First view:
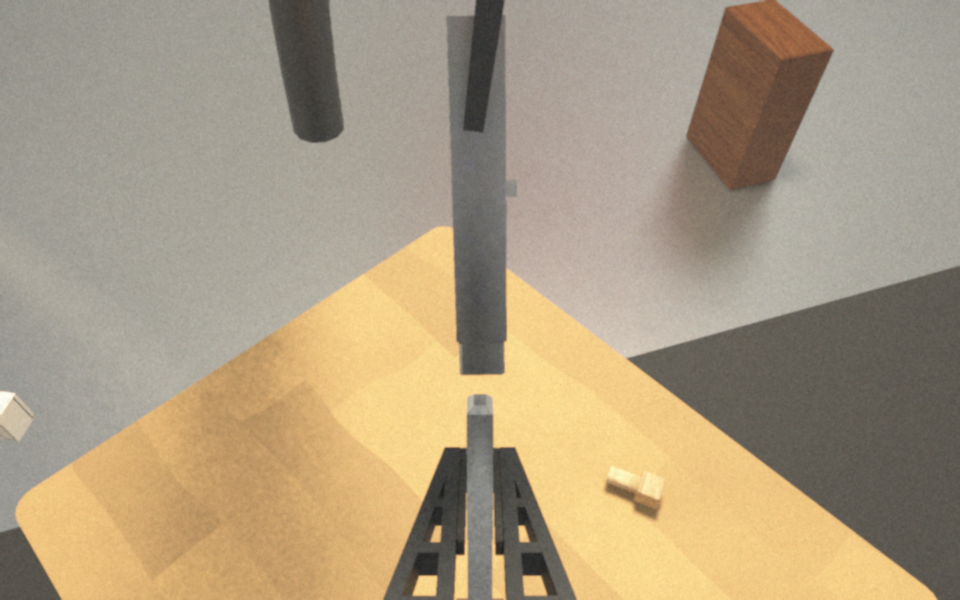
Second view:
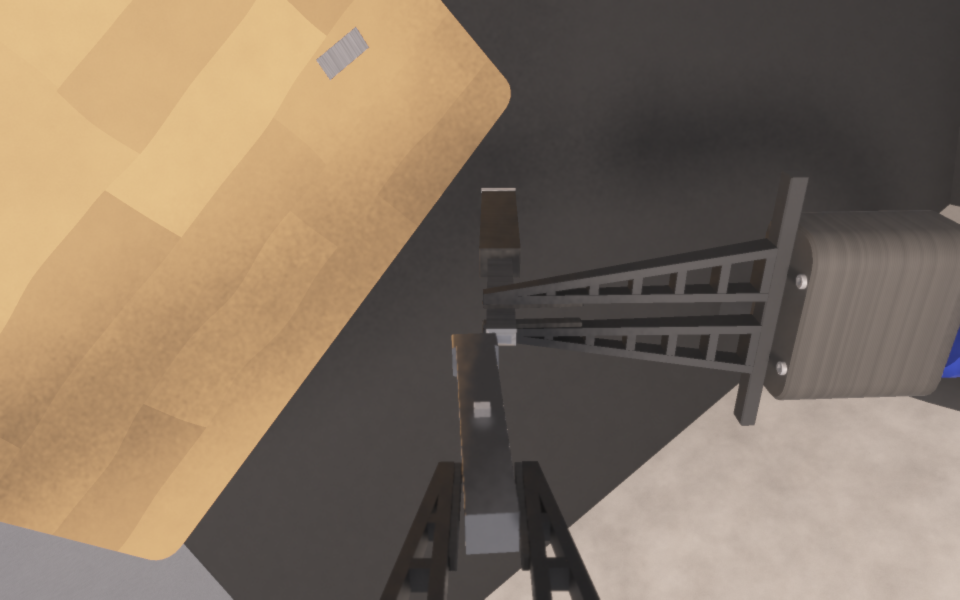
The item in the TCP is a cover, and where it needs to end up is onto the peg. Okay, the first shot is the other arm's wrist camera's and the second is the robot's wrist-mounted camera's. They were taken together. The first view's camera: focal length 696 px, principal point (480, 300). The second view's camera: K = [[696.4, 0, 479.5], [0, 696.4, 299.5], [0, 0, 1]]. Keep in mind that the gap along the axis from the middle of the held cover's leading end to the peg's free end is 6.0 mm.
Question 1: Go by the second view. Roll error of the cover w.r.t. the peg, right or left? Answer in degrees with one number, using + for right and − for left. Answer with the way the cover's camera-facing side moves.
-1

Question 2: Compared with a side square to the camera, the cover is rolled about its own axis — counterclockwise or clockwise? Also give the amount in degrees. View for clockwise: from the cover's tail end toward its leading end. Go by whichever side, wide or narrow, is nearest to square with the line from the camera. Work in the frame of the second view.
Clockwise, 4°

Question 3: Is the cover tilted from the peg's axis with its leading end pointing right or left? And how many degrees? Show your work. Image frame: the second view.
Leading end at (474, 347)
50 mm back along its center line: (484, 447)
If it were straight, that would be at (469, 444)
The difference has a component of 14.4 px right
At about 3.82 px/mm, that's 14.4 / 3.82 = 3.8 mm
Its tail end leans asin(3.8 / 50) = 4° that way, so its leading end points left
Final answer: Left, 4°

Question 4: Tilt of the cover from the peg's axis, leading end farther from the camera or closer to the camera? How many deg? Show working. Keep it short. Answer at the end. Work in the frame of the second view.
If it were straight, the cover would be seen about 31° from end-on
It's seen about 32° from end-on
Its tail end leans 32 - 31 = 1° farther from the camera, so its leading end points closer to the camera
Final answer: Closer, 1°
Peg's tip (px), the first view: (479, 399)
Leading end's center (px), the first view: (481, 362)
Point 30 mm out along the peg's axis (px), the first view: (479, 277)
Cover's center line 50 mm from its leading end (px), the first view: (478, 160)
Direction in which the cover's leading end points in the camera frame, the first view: [0.02, 0.94, 0.35]
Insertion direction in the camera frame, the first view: [0.00, 0.96, 0.27]
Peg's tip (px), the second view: (501, 339)
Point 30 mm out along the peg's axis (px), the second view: (502, 390)
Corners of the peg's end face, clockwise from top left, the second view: (491, 335), (511, 335), (511, 343), (490, 343)
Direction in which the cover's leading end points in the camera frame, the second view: [-0.06, -0.46, 0.88]
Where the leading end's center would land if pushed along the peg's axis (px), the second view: (474, 338)
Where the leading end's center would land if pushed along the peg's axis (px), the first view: (481, 385)
